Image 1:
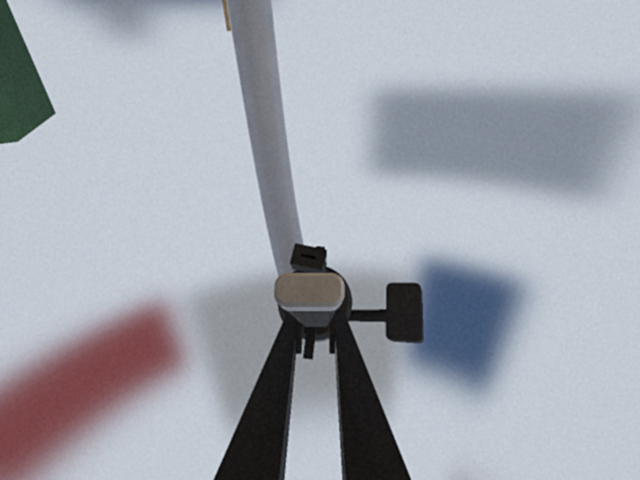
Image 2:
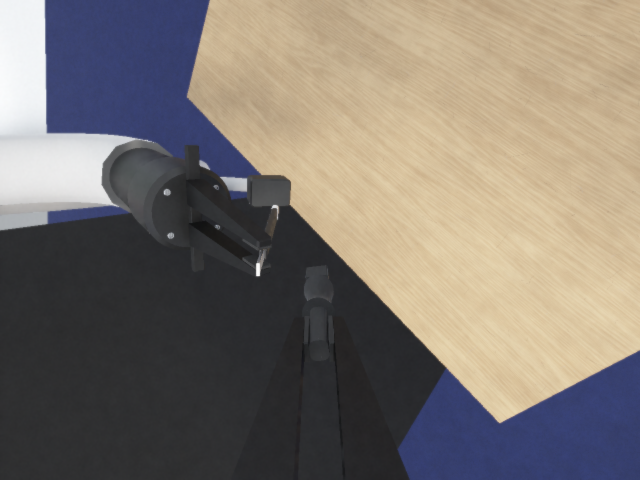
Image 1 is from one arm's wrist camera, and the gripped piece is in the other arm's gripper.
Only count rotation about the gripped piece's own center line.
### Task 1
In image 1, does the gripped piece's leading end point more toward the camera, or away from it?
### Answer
Toward
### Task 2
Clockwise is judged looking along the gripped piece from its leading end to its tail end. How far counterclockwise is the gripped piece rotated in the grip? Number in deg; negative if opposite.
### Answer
-6
